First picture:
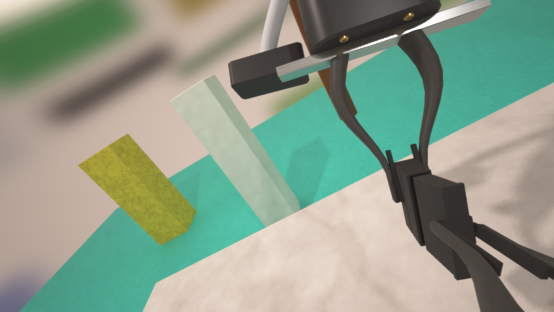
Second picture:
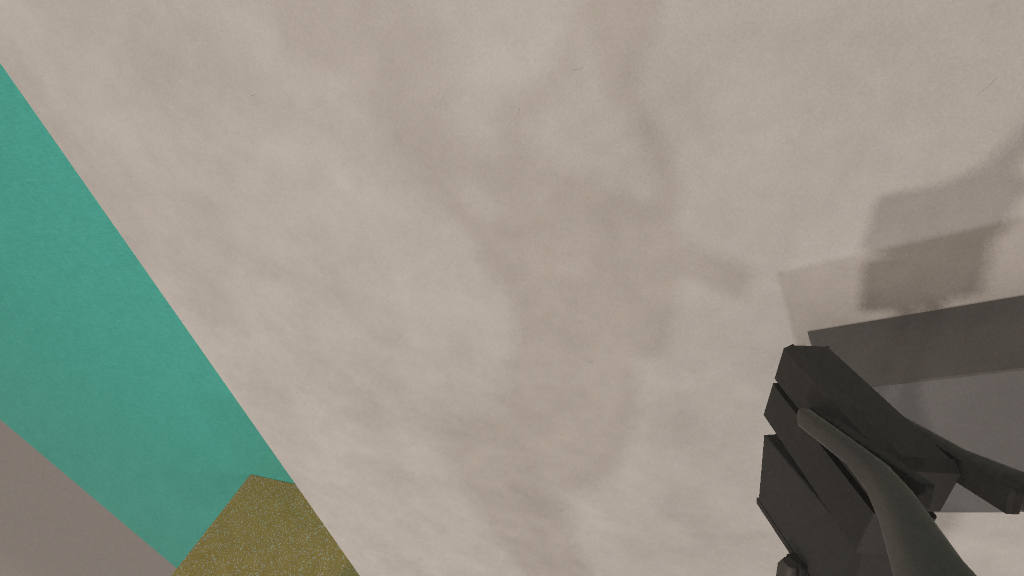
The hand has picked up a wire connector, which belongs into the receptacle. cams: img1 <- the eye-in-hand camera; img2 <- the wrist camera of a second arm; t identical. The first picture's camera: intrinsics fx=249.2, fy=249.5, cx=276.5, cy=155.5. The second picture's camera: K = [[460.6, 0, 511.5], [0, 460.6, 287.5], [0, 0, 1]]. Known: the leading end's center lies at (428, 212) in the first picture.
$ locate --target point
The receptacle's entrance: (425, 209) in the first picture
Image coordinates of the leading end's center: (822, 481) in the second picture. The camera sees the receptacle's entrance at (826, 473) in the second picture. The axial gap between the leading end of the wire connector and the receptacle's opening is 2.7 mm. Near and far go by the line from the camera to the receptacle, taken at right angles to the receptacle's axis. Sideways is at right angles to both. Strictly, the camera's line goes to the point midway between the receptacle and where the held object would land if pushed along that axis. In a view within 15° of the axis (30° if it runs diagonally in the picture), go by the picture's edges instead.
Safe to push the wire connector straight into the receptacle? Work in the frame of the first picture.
Not yet. Tilt the wire connector's back end 9 degrees to the left and 2 degrees further from the camera, pivoting on its leading end. Turn it 3 degrees anticlockwise, as seen from its back end. Then guide it straight in.
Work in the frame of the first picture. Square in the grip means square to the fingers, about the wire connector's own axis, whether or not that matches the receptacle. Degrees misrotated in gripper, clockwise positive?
-16°
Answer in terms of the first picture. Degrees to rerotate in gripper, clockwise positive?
+16°
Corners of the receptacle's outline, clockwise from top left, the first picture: (409, 176), (428, 172), (441, 241), (422, 244)
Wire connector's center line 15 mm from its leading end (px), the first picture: (445, 223)
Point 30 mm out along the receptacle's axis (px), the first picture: (456, 243)
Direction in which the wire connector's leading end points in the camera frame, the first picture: [0.07, -0.12, 0.99]
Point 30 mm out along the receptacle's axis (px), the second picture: (792, 557)
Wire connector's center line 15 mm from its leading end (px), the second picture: (816, 530)
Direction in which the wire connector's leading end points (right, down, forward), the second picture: [-0.10, -0.95, -0.31]
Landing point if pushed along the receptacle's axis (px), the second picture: (826, 473)
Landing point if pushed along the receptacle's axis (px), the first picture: (425, 209)
